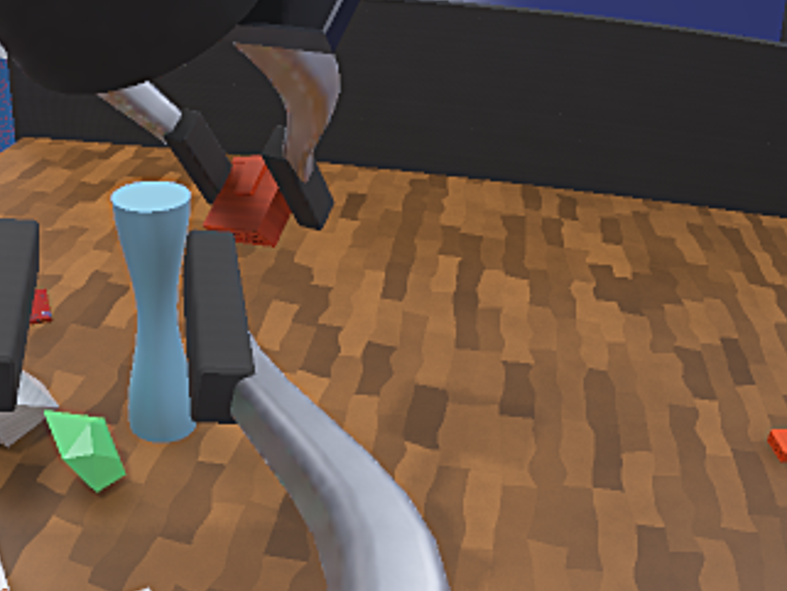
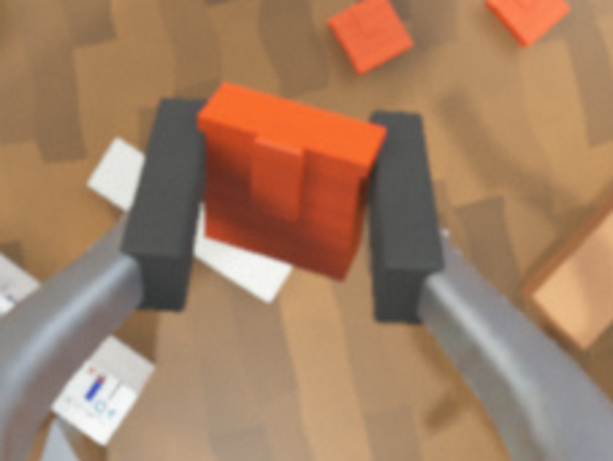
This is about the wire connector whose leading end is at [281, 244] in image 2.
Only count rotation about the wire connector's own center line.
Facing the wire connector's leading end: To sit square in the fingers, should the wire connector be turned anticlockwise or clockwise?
clockwise
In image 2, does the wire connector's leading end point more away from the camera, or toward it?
away
